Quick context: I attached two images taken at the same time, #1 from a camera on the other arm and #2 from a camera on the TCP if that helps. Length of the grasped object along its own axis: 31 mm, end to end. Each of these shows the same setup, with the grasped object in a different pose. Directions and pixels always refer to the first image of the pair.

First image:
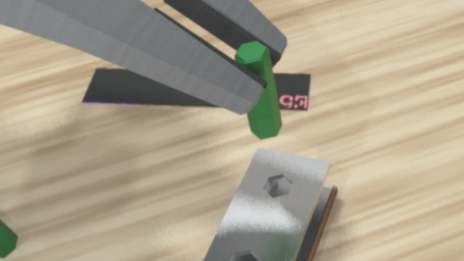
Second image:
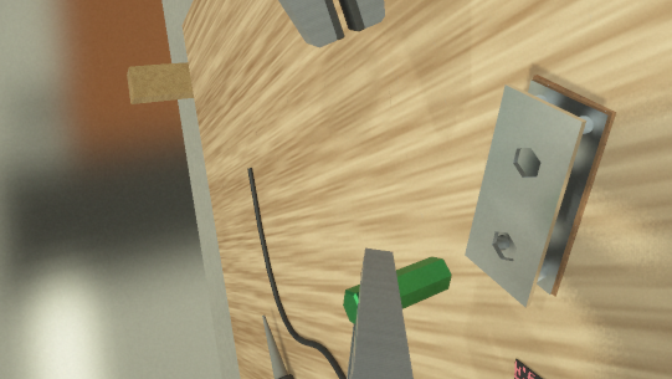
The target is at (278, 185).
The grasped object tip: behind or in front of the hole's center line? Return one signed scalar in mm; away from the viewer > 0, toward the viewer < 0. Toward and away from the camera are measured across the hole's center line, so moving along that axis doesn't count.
0.0

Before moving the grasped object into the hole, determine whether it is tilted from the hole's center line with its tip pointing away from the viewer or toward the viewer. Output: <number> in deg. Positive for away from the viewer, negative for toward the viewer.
0

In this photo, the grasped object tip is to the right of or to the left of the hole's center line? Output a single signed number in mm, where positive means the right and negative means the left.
0.0
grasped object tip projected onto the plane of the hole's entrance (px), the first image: (278, 185)

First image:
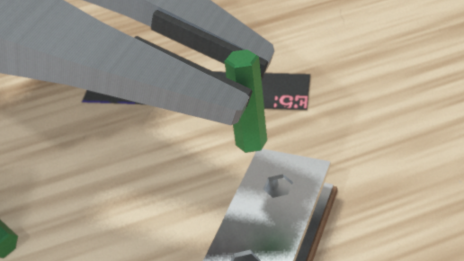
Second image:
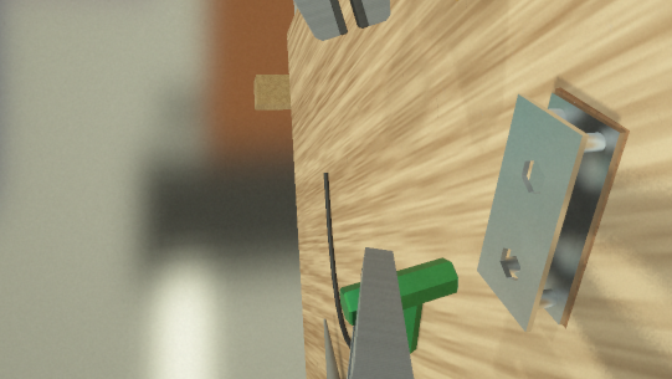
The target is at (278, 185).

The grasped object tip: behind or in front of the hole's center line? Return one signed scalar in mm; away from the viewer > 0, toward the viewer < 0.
-1.3

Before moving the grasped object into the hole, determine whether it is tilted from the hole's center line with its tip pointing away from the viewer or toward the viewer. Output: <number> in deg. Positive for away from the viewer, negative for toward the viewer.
-8

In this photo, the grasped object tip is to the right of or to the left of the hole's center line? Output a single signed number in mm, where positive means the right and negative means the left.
-5.5
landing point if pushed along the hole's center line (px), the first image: (262, 192)

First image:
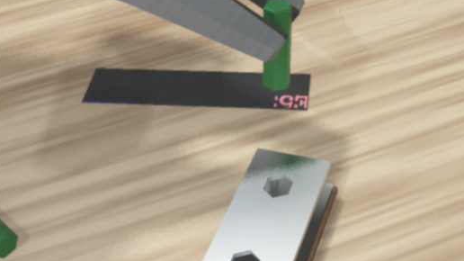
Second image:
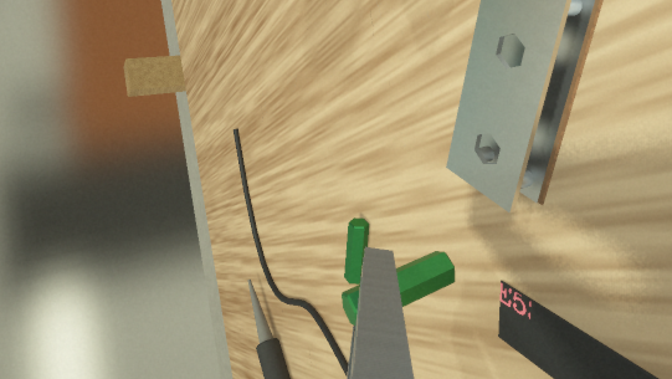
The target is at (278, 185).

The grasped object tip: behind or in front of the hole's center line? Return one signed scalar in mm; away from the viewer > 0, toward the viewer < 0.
+30.2

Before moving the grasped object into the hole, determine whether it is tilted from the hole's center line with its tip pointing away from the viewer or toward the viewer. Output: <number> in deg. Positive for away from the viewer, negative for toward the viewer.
-6

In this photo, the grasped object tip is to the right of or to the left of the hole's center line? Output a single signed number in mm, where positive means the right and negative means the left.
+5.8
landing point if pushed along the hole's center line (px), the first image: (282, 118)

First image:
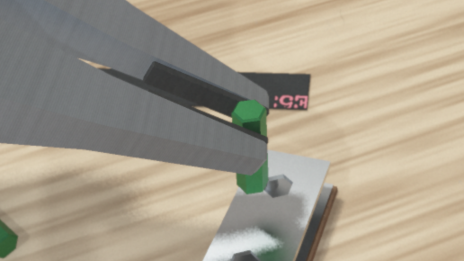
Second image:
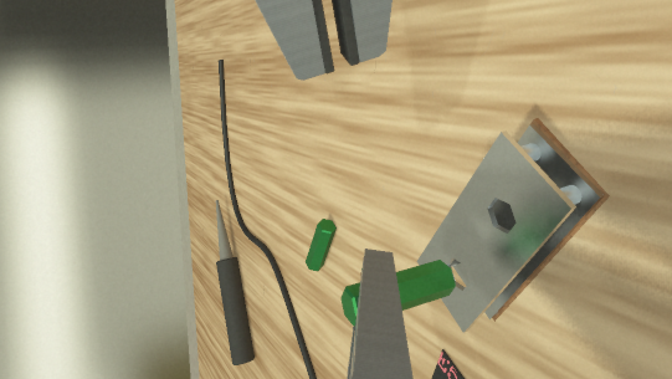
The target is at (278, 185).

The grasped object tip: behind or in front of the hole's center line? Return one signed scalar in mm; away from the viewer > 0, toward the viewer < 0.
-7.6

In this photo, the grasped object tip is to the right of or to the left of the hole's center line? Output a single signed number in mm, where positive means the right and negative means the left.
-7.7
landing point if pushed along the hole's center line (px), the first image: (258, 209)

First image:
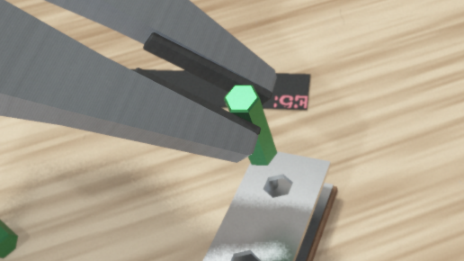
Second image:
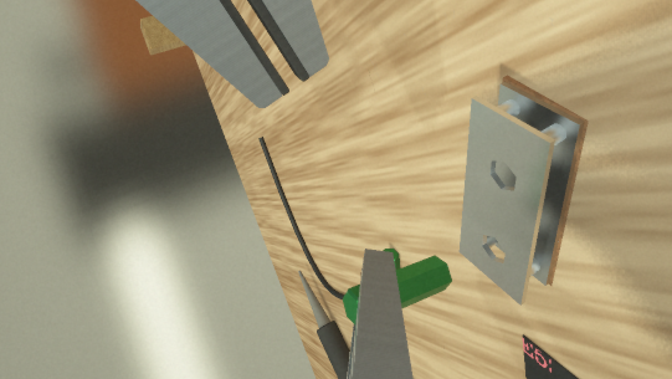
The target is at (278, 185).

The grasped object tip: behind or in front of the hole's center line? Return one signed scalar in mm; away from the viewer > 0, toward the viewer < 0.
-5.3

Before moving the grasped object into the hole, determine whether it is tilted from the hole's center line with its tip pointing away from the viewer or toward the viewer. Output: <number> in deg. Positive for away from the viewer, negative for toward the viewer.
+13

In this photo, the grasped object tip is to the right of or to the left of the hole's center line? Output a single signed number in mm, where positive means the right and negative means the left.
-3.0
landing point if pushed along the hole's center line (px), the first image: (271, 200)

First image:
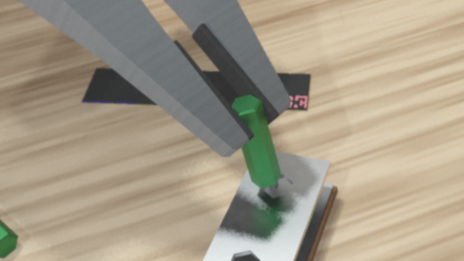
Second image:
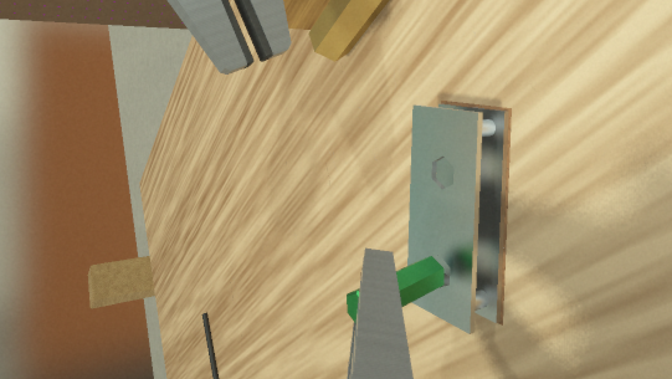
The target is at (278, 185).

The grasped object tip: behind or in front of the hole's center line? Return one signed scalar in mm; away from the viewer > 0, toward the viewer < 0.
-0.5

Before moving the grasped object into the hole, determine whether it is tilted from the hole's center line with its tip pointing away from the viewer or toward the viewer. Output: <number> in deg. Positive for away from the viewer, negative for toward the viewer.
-7

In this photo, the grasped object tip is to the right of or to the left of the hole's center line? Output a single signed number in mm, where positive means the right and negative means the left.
-3.1
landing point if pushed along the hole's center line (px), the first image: (268, 188)
